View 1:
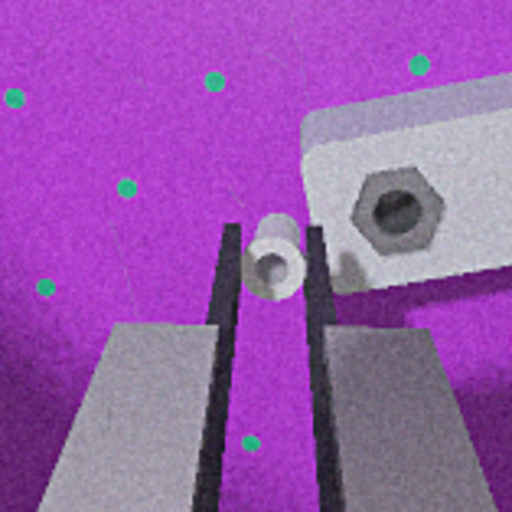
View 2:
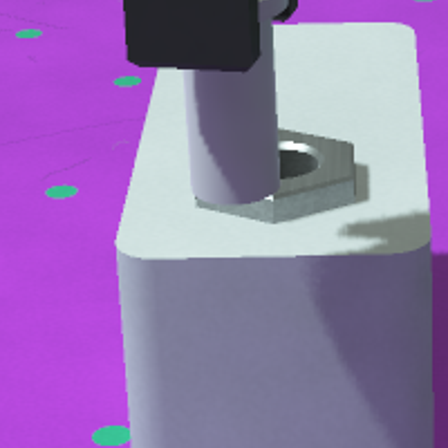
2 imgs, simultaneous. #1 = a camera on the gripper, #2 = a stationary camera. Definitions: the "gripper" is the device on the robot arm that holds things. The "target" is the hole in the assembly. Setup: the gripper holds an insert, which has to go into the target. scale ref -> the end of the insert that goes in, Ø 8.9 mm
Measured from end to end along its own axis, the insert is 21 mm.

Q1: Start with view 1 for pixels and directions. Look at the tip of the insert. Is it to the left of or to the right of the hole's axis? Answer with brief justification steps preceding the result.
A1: Tip at x=278, y=234, hole at x=398, y=213
Gap along the axis ≈ 7.8 mm
Pushed straight in, it lands at x=278, y=222
Its miss has a component of 119.2 px to the left
Scale that way ≈ 4.79 px/mm
Offset = 119.2 / 4.79 = 24.9 mm
Answer: Left
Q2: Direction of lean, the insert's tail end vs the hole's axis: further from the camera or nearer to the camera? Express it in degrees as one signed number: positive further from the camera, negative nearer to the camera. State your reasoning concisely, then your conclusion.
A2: If it were straight, the insert would be seen about 18° from end-on
It's seen about 18° from end-on
Its tail end leans 18 - 18 = 0°
Answer: 0
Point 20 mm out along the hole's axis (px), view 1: x=408, y=243
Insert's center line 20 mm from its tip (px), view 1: x=272, y=267
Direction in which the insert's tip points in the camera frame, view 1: [0.07, -0.31, 0.95]
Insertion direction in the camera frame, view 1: [0.03, -0.31, 0.95]
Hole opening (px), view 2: x=275, y=160
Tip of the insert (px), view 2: x=235, y=185
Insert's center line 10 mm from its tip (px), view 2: x=230, y=92
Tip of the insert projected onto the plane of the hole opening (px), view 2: x=239, y=256
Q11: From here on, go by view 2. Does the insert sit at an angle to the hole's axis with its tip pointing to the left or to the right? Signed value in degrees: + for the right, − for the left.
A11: 1
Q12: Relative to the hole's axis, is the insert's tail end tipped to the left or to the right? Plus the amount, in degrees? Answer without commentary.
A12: Left, 1 degree
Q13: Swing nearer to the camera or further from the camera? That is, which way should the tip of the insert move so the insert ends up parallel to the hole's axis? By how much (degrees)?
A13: Nearer, 2 degrees
